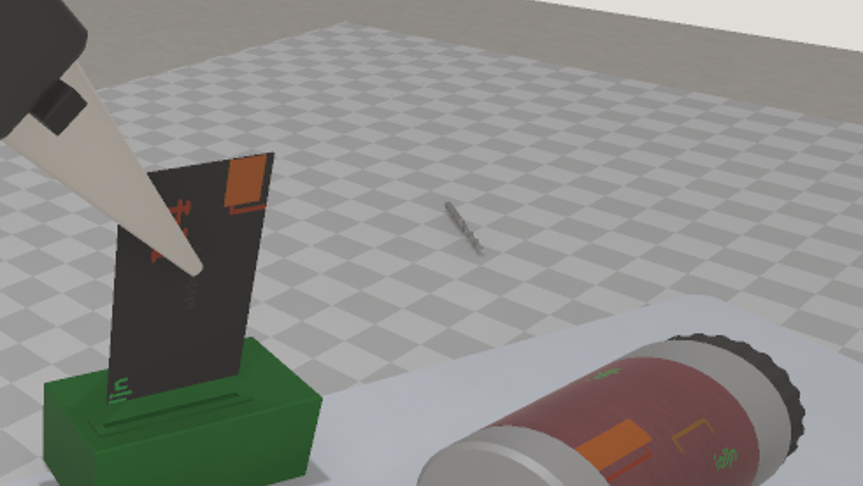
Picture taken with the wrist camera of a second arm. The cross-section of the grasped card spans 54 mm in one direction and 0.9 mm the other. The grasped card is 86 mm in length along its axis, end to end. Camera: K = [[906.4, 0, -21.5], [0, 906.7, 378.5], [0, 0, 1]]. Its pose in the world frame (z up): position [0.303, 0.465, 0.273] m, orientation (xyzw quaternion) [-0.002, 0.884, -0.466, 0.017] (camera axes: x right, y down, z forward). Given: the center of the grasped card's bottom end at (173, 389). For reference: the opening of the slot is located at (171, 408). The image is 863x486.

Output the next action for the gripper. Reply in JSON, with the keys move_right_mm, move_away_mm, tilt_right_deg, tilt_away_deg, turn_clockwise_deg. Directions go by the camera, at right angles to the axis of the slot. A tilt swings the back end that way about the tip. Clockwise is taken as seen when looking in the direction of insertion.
{"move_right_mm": 0.1, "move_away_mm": 0.0, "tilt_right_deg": 0, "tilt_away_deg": 0, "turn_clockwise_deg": 0}
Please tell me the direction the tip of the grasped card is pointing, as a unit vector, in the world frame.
[0.00, 0.00, -1.00]
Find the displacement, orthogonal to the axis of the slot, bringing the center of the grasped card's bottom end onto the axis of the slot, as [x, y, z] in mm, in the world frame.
[-0.1, 0.0, 0.0]
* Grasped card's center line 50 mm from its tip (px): (187, 267)
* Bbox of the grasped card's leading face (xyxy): [109, 374, 235, 404]
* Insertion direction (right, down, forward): [0.03, 0.83, 0.56]
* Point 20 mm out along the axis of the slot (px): (176, 364)
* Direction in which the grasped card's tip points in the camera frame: [0.03, 0.82, 0.56]
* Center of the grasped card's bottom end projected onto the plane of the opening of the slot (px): (171, 408)
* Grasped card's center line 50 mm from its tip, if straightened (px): (187, 267)
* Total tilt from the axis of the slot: 0.1°
